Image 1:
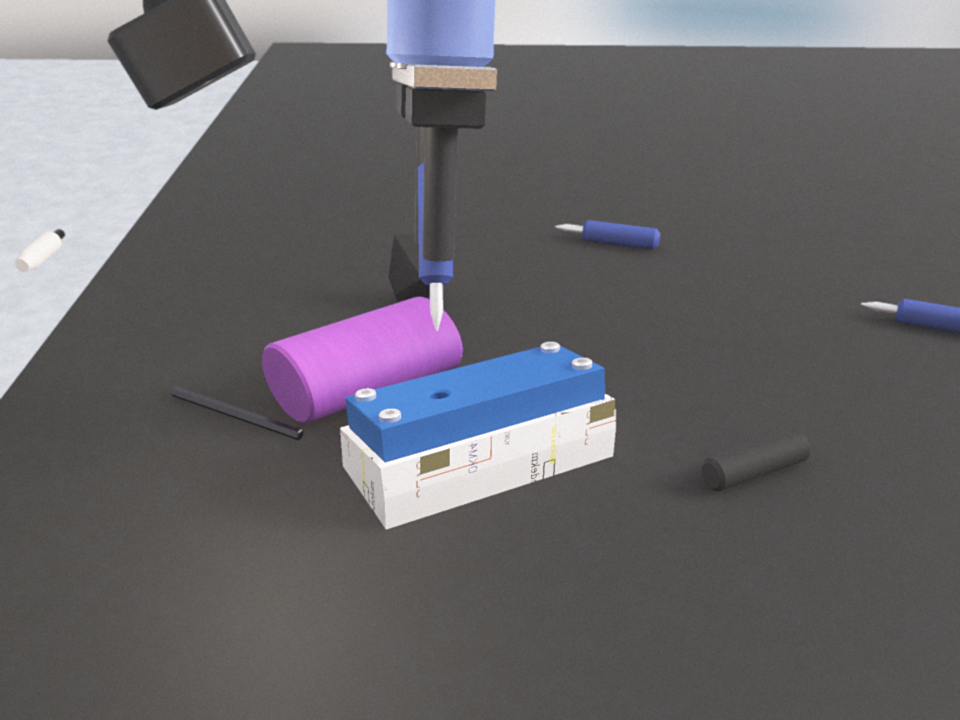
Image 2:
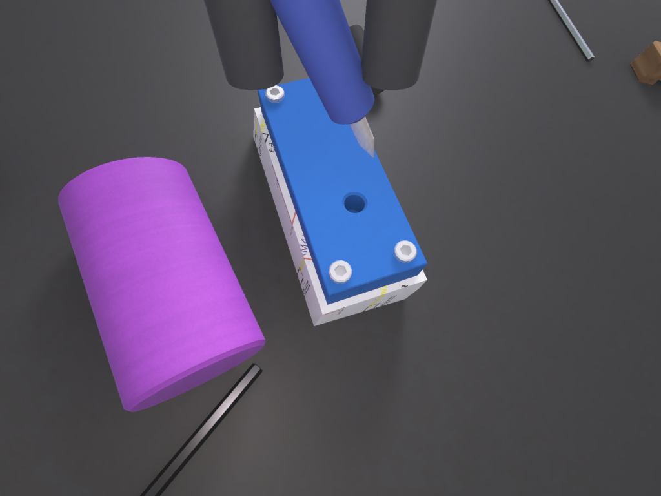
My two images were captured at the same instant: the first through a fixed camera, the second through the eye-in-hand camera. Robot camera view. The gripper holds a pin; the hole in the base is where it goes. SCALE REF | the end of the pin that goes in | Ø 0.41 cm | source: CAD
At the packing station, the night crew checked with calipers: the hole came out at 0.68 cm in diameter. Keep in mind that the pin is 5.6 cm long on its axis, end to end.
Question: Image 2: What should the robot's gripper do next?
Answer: Swing the pin's tail end 26° right, pivoting on its tip. Shift the pin 2 mm left and 2 mm towards the camera. Then slide it straight in.
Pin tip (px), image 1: [436, 331]
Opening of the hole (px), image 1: [438, 394]
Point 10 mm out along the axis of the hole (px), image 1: [436, 366]
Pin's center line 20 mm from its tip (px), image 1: [436, 269]
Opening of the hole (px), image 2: [354, 202]
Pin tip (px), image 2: [373, 156]
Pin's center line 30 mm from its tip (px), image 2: [330, 57]
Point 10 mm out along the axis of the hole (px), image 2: [358, 186]
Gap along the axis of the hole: 23 mm
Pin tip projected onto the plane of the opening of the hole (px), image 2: [362, 199]
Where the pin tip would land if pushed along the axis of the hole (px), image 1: [443, 396]
